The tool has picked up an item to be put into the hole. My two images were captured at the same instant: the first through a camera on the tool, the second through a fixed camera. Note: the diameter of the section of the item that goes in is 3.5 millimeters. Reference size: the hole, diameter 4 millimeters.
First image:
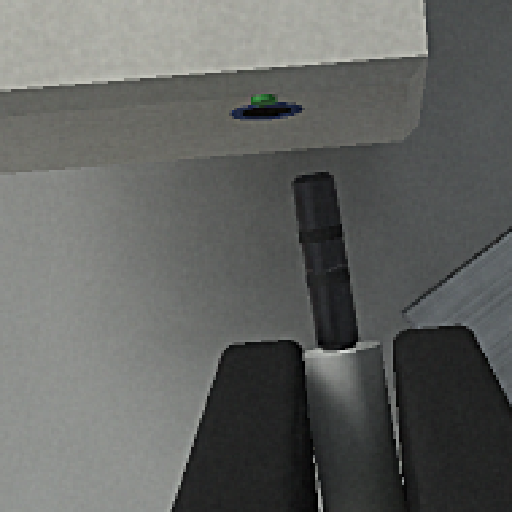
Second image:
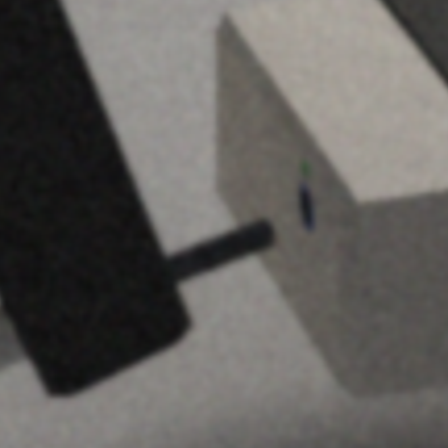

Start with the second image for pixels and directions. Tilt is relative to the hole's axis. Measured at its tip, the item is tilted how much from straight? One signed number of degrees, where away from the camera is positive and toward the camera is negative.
-3°
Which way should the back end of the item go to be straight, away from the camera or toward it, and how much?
Toward the camera, 3 degrees.
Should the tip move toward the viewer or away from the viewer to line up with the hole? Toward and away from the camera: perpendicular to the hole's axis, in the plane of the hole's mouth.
Away
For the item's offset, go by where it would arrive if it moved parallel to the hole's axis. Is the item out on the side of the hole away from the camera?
No
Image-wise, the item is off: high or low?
Low
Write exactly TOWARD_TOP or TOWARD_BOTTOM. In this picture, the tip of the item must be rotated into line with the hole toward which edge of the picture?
TOWARD_BOTTOM
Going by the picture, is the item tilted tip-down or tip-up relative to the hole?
tip-up
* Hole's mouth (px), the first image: (266, 111)
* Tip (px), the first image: (311, 174)
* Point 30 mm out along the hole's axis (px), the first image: (298, 491)
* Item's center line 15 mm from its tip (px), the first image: (341, 361)
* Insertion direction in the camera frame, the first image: [-0.08, -1.00, -0.03]
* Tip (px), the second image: (271, 230)
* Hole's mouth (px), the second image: (306, 206)
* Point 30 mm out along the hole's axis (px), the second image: (48, 246)
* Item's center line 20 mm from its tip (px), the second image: (107, 295)
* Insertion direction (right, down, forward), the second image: [0.97, -0.13, 0.18]
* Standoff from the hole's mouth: 5.1 mm
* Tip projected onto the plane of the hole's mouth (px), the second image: (315, 223)
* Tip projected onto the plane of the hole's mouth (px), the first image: (306, 109)
